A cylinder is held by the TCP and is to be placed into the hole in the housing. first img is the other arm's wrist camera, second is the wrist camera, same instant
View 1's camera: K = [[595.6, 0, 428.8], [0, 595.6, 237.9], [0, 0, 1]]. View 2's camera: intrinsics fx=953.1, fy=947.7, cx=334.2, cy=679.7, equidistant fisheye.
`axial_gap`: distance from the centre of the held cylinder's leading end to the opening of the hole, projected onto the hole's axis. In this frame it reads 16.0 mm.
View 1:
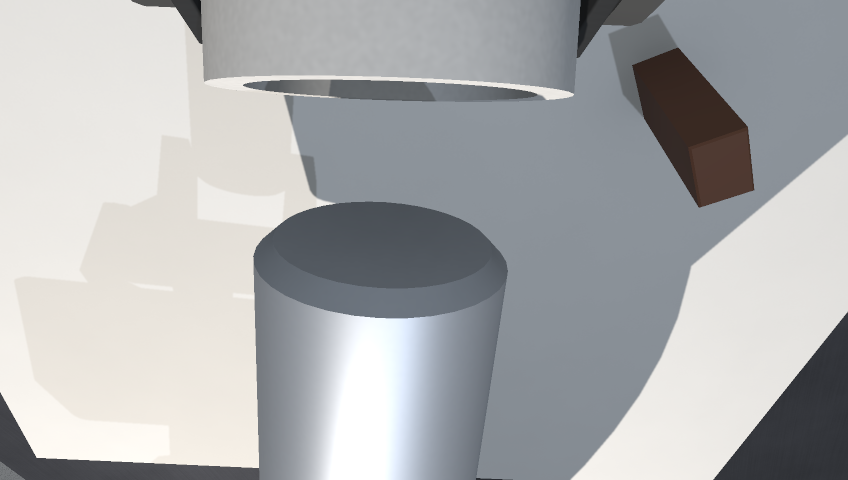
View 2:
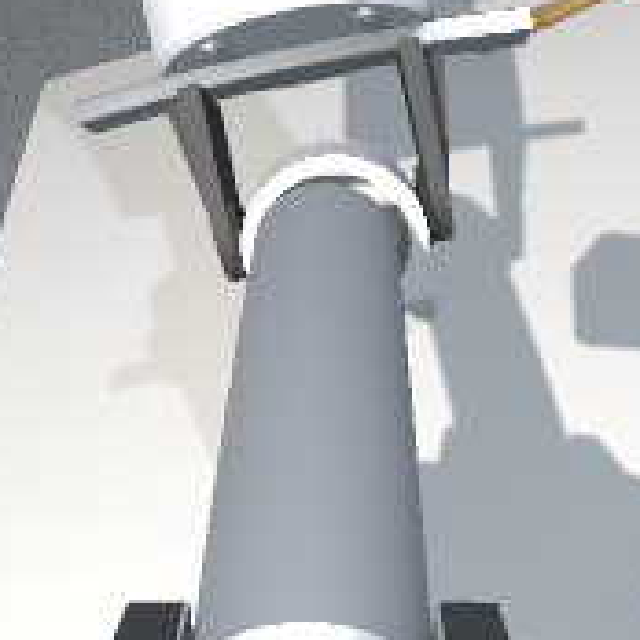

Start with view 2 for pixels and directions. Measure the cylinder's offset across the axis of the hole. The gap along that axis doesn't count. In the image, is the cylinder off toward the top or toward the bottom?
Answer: Top

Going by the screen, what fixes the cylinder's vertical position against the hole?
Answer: Bring it lower

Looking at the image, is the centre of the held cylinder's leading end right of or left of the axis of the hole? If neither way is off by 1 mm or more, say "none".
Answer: left

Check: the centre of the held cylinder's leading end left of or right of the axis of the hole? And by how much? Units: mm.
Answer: left, 1.7 mm

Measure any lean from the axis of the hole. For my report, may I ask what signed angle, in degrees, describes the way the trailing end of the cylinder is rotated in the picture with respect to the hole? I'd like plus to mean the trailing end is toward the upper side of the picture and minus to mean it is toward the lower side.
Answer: -13°

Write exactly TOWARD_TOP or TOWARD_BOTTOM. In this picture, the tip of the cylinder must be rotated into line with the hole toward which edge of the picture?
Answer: TOWARD_BOTTOM

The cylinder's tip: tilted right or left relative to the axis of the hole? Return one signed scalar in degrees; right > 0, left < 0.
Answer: 0
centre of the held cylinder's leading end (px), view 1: [384, 238]
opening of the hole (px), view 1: [392, 92]
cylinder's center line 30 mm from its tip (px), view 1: [370, 451]
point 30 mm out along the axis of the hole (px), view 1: [388, 343]
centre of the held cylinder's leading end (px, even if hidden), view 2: [325, 241]
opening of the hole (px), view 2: [334, 245]
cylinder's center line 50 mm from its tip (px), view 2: [320, 381]
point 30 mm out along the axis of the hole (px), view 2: [333, 282]
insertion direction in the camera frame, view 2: [0.01, -0.64, 0.76]
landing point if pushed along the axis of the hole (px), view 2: [327, 224]
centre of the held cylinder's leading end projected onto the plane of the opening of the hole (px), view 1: [386, 89]

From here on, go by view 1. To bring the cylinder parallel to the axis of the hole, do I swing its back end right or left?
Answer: right

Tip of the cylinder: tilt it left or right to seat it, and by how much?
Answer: Left by 3°
